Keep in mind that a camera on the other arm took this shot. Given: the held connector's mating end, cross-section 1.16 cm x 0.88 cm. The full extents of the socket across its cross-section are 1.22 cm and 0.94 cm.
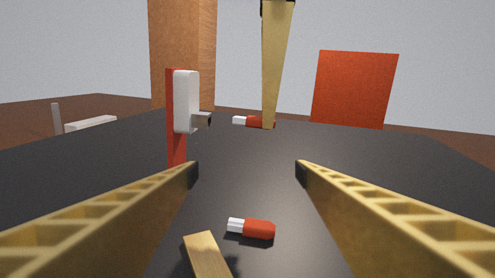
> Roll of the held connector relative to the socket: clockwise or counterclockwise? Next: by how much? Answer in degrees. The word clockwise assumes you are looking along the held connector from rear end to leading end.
Unclear from this view: probably between 9 degrees clockwise and 35 degrees counterclockwise. A closer look or another angle would help.

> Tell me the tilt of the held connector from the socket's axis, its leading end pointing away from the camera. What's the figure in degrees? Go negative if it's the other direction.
5

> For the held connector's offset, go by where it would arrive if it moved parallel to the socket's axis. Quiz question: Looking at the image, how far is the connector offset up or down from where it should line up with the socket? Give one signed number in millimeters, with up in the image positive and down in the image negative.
+4 mm

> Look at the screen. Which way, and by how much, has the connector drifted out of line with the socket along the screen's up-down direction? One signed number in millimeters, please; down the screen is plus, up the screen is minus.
-4 mm

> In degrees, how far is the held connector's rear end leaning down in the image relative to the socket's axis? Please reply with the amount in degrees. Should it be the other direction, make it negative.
1

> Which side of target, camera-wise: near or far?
Far.

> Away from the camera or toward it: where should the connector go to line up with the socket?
Toward it

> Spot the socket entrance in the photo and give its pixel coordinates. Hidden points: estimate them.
(209, 120)

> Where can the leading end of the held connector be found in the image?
(233, 119)

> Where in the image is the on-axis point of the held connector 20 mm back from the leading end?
(251, 121)

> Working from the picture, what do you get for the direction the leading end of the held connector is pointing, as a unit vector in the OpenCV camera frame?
[-0.97, -0.13, 0.19]

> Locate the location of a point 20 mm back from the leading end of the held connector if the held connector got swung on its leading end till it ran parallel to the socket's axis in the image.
(251, 121)

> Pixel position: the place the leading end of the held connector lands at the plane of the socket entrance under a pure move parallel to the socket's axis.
(212, 117)
